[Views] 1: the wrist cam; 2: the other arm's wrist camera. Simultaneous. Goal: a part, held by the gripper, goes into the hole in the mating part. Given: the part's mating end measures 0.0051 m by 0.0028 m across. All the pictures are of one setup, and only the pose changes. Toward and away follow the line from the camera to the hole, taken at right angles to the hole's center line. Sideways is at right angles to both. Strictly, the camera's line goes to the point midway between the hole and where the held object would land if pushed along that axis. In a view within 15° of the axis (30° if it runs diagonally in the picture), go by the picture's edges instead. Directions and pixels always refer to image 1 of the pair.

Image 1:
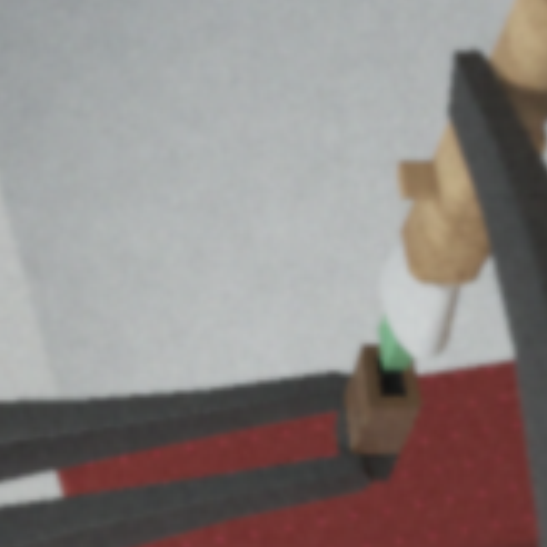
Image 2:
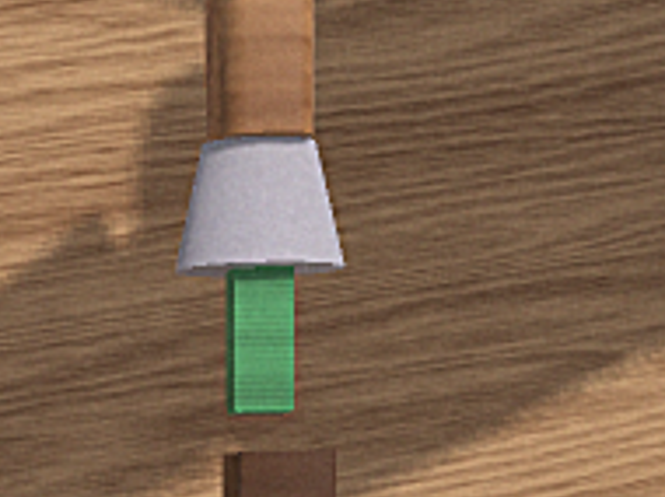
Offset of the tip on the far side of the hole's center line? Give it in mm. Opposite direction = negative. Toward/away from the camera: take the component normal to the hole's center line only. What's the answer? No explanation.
+1
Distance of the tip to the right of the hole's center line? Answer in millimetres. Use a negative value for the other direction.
-1
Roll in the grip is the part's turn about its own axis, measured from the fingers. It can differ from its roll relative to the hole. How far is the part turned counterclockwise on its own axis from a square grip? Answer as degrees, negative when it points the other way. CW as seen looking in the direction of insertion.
+2
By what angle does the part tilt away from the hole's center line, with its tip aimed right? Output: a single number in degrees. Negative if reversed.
-3
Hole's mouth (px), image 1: (390, 375)
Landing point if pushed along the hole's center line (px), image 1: (387, 362)
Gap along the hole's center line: 3 mm

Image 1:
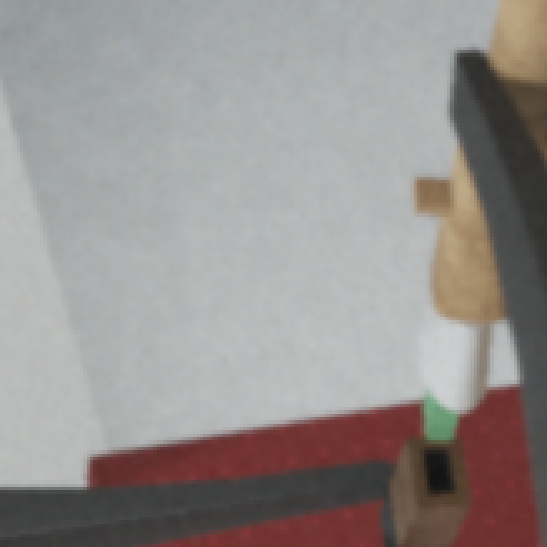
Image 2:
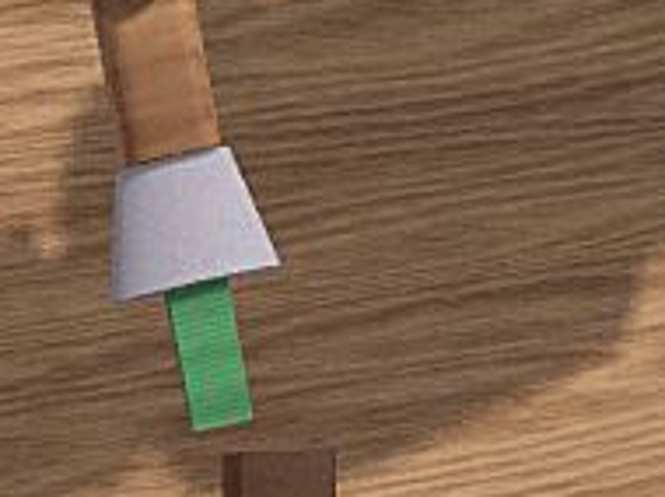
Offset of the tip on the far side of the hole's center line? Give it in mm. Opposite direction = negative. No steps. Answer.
+4
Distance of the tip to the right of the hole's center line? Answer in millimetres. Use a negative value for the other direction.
-2
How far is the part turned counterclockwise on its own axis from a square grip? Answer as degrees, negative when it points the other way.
-6
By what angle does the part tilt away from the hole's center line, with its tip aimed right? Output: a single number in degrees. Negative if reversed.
+5
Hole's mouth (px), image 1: (438, 471)
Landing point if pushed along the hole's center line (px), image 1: (433, 430)
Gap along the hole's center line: 2 mm
